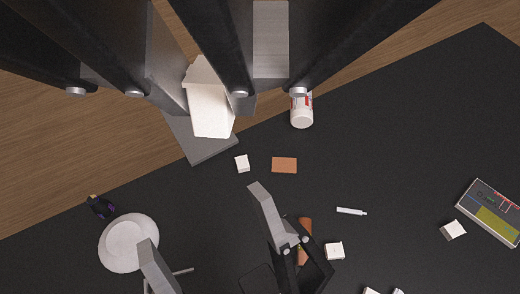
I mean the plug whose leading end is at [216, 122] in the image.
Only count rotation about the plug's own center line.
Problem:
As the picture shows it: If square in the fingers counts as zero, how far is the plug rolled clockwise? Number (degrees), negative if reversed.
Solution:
6
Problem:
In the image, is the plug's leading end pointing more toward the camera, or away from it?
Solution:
away
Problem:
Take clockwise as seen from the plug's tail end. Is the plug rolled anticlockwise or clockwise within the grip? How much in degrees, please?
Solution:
clockwise, 6°
